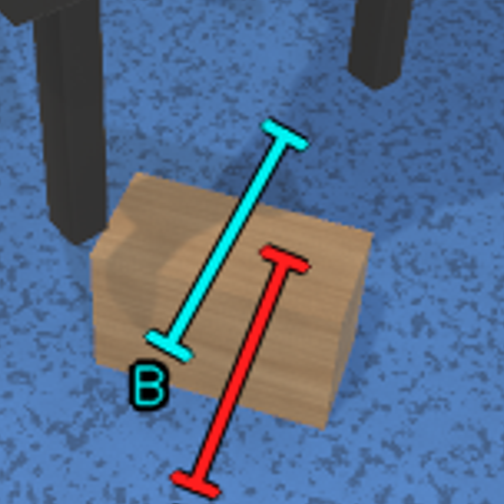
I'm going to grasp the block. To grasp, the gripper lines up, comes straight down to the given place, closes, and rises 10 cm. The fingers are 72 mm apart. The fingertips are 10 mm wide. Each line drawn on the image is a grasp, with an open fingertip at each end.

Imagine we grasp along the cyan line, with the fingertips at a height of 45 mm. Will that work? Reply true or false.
false
